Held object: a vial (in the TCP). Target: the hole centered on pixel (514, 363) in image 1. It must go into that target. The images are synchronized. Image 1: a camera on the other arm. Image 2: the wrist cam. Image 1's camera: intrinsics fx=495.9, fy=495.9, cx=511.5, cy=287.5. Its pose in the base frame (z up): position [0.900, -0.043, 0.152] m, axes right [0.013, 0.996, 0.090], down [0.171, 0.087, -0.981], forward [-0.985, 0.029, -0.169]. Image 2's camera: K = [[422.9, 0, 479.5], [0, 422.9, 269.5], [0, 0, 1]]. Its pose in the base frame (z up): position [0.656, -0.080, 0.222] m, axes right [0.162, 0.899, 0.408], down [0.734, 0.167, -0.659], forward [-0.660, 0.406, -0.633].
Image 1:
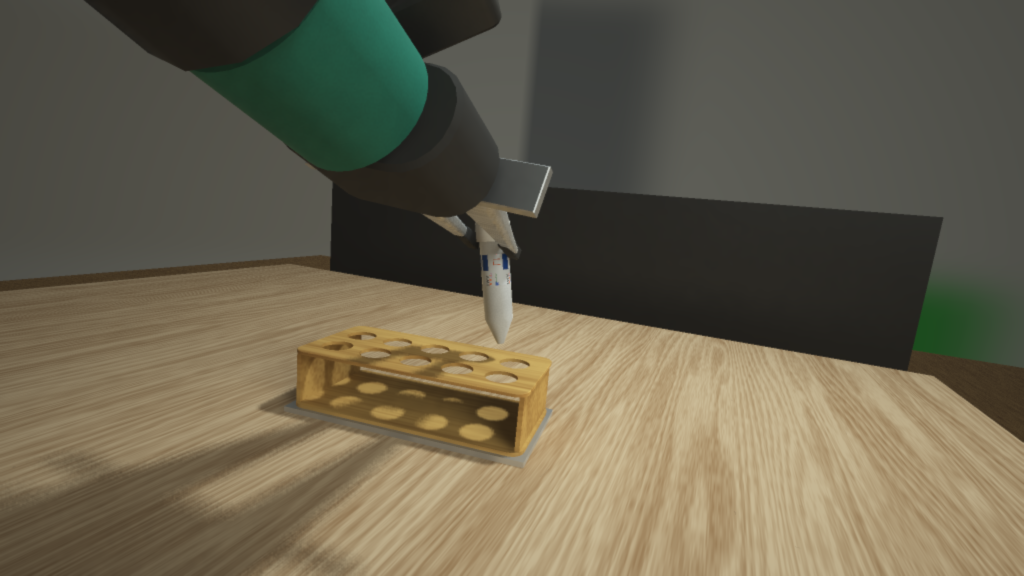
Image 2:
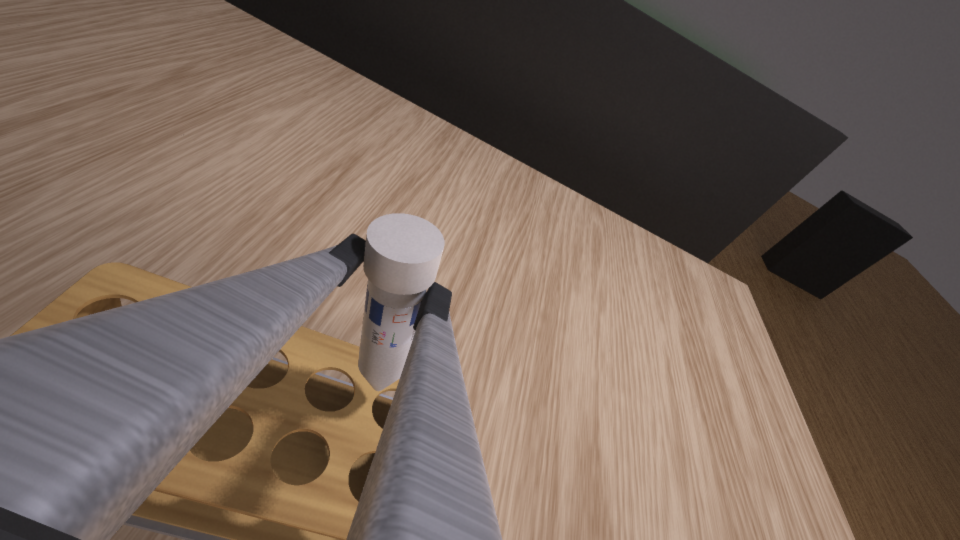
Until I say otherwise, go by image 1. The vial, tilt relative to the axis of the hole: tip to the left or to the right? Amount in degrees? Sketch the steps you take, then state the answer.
Tip at [500, 343]
50 mm back along its center line: [495, 271]
If it were straight, that would be at [506, 272]
The difference has a component of 11.2 px to the left
At about 1.47 px/mm, that's 11.2 / 1.47 = 7.6 mm
Its top leans asin(7.6 / 50) = 9° that way, so its tip points to the right
=> Right, 9 degrees

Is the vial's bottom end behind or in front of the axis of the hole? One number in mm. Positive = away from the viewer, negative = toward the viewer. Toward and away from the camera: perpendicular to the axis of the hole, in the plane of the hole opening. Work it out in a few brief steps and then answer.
Image 1: tip at [500, 343], hole at [514, 363]
Image 2: tip at [378, 386], hole at [395, 410]
Let g be the gap along the axis, d the offset away from image 1's camera, and s the offset to the right in image 1
s ≈ -11.0 mm
In image 1 it looks 13.0 mm out along the axis: 0.95 g + 0.31 d + 0.01 s = 13.0
In image 2 it looks 4.5 mm out along the axis: 0.49 g + 0.75 d + 0.44 s = 4.5
Solving: g = 12.4 mm, d = 4.4 mm
=> +4.4

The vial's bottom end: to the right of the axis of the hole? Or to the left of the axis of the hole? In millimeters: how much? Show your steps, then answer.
Tip at [500, 343], hole at [514, 363]
Gap along the axis ≈ 12.4 mm
Pushed straight in, it lands at [499, 360]
Its miss has a component of 15.8 px to the left
Scale that way ≈ 1.44 px/mm
Offset = 15.8 / 1.44 = 11.0 mm
=> Left, 11.0 mm

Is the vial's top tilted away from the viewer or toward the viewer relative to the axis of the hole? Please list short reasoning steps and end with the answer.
If it were straight, the vial would be seen about 74° from end-on
It's seen about 77° from end-on
Its top leans 77 - 74 = 3° away from the viewer, so its tip points toward the viewer
=> Away
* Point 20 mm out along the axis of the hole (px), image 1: [517, 335]
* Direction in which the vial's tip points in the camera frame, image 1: [0.06, 0.99, 0.12]
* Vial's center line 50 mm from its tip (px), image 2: [392, 310]
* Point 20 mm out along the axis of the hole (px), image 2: [408, 388]
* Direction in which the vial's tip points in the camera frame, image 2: [-0.26, 0.72, 0.65]
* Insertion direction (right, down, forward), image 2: [-0.41, 0.66, 0.63]
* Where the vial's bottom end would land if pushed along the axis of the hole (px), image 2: [371, 399]

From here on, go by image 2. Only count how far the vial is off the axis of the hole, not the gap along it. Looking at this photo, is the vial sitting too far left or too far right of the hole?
It's sitting too far left.

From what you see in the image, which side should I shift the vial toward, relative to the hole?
The right
